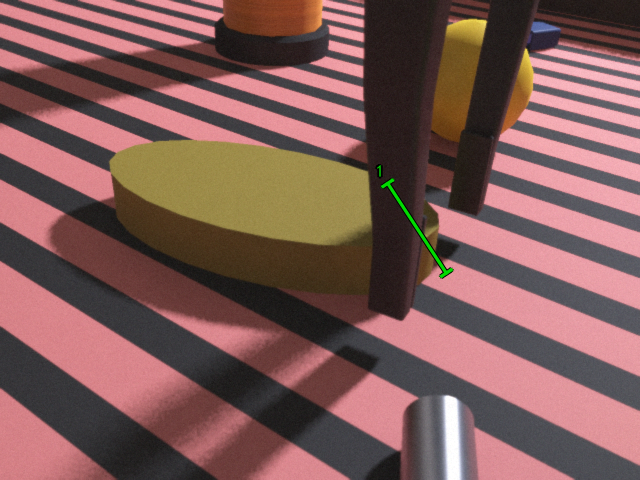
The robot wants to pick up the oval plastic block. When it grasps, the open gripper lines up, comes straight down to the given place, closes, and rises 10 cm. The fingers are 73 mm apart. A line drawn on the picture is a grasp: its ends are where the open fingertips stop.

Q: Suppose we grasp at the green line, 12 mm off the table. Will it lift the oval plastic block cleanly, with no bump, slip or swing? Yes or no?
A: No

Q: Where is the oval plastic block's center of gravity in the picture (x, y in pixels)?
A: (266, 209)
